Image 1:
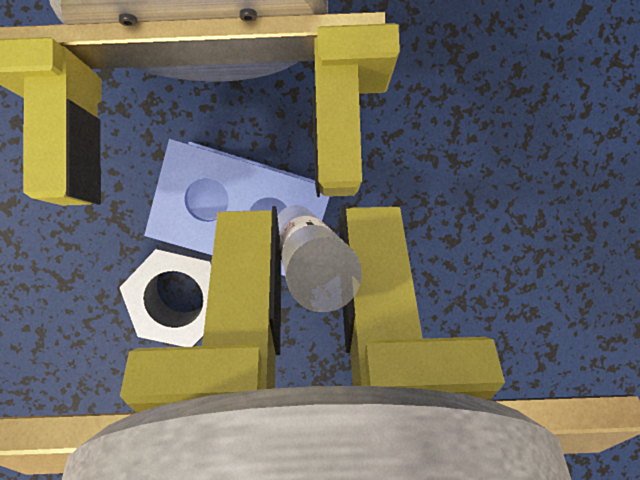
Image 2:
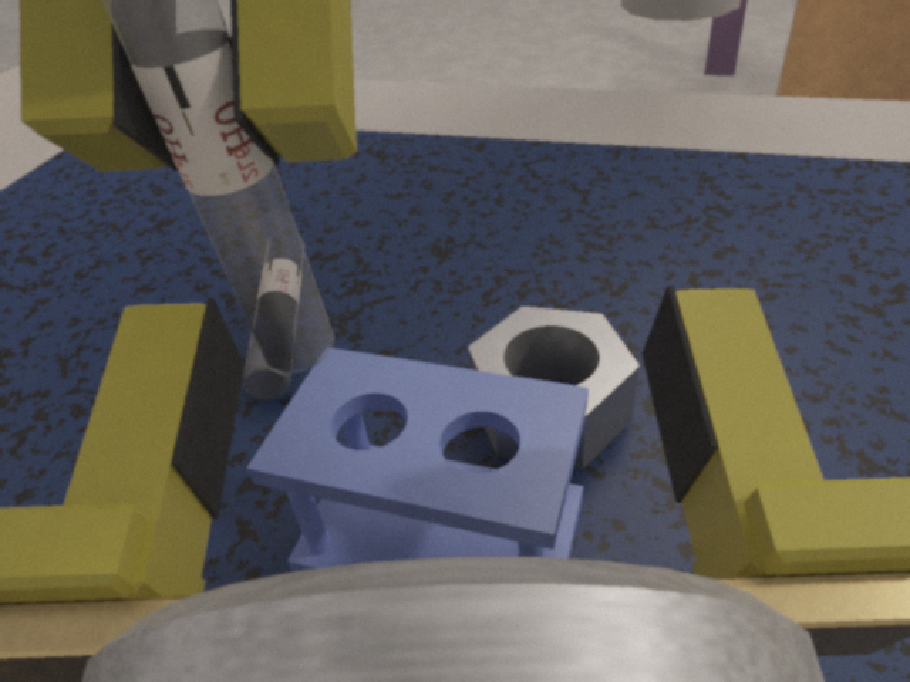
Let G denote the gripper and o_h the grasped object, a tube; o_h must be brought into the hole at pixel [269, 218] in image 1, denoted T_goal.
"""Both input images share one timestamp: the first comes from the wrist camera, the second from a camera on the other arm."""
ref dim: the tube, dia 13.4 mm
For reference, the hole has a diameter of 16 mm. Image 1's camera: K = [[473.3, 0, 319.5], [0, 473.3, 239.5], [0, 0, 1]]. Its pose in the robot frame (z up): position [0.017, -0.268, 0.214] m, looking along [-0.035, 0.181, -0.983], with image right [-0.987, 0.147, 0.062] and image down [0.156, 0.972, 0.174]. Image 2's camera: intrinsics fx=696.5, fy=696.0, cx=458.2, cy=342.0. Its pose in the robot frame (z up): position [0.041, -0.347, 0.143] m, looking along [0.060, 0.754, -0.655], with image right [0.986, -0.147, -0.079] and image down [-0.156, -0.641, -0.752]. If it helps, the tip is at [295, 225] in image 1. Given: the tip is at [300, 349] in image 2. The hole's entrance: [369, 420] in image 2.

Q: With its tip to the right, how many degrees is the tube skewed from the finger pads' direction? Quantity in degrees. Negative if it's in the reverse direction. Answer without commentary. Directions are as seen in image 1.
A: -5
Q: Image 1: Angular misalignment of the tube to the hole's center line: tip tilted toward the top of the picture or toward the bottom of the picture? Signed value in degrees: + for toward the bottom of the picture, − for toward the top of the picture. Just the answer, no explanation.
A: 1
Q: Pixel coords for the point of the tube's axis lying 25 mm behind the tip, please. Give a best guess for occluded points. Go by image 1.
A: [301, 235]
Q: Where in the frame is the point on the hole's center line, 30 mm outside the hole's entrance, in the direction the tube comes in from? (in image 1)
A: [265, 231]
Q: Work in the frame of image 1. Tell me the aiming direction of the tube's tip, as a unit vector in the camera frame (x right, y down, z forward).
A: [-0.12, -0.15, 0.98]
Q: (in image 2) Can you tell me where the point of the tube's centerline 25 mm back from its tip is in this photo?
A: [256, 238]
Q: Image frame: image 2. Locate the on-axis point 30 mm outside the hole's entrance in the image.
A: [341, 306]
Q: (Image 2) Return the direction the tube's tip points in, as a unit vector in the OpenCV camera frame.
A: [0.14, 0.73, 0.67]
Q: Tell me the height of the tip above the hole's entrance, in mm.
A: 21
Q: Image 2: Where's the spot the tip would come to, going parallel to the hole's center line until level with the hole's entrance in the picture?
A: [323, 424]
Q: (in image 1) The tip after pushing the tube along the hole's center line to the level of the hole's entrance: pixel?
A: [294, 217]
